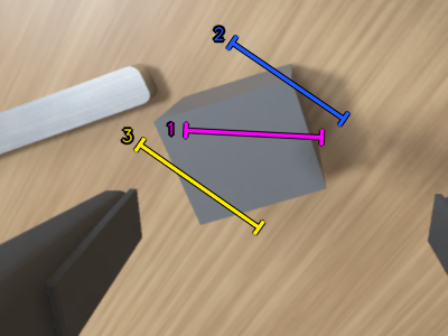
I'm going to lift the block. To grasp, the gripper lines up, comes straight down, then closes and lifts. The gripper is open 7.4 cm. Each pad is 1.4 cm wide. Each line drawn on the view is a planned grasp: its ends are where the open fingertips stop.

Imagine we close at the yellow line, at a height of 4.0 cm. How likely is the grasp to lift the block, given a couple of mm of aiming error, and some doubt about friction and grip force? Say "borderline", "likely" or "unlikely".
unlikely
